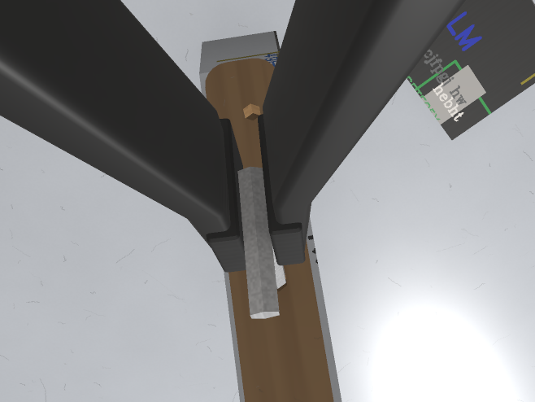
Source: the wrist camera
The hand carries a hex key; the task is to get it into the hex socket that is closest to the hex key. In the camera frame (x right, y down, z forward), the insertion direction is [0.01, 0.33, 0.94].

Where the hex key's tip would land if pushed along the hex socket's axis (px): [277, 281]

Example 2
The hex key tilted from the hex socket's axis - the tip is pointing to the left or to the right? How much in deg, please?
0 degrees

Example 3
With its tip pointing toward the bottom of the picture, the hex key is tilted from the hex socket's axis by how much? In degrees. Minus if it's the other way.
3

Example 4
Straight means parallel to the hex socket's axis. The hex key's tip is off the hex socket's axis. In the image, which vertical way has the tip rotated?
Down
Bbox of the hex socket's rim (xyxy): [267, 271, 287, 291]
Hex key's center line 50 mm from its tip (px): [260, 216]

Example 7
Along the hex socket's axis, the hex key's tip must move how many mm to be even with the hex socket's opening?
Can't tell exactly when looking along the axis: roughly 0 to 15 mm. A side view would help.
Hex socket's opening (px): [277, 281]
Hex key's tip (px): [276, 279]
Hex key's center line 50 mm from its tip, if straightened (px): [258, 229]
